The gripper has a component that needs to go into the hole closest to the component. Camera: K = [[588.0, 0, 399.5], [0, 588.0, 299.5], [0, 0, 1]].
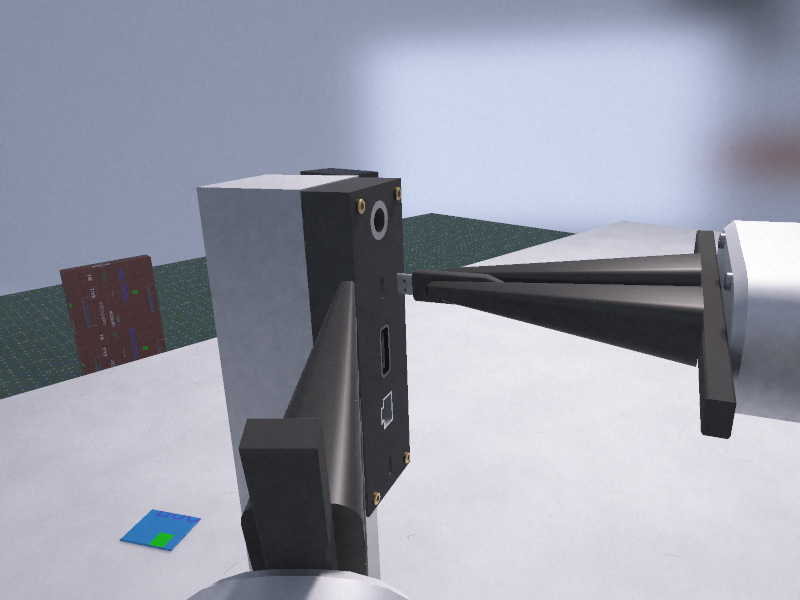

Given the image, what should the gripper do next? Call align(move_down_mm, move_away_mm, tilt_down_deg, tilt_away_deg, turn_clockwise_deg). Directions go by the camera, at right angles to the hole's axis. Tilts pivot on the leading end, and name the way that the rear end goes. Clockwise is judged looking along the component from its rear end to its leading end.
align(2.3, 2.8, 0, 0, 7)
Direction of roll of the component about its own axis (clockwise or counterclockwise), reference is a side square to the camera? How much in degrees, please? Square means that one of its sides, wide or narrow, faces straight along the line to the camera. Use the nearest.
24.4° counterclockwise
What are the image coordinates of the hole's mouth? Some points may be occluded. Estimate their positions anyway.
(382, 288)
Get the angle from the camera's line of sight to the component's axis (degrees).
66.4
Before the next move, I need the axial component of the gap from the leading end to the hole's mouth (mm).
8
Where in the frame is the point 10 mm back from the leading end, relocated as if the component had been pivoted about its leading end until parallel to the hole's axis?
(422, 285)
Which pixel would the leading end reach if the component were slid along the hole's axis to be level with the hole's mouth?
(379, 281)
